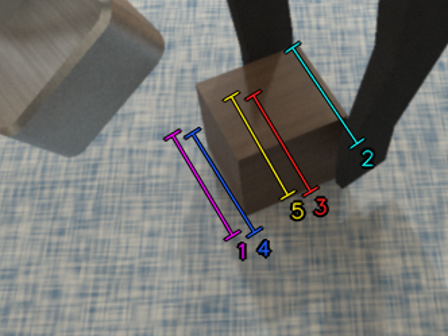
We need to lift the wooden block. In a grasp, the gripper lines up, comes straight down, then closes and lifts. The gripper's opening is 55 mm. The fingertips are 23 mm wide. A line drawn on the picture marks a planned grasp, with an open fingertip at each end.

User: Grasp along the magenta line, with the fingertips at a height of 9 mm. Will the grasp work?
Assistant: No
